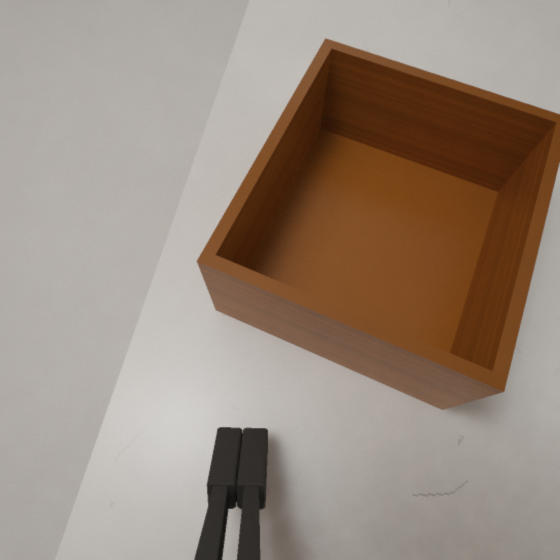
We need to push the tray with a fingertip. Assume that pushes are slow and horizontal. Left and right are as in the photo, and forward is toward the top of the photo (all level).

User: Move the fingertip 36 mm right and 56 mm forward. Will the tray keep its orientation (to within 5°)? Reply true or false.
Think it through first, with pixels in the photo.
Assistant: The push goes from (242, 438) to (344, 277).
In the photo, it goes mostly up.
The center of mass is at (379, 227). Projected to the push's height, it's at (375, 236).
The push's line passes through the center of mass.
Pushing up, through the center of mass, slides it with almost no turn.
Answer: true
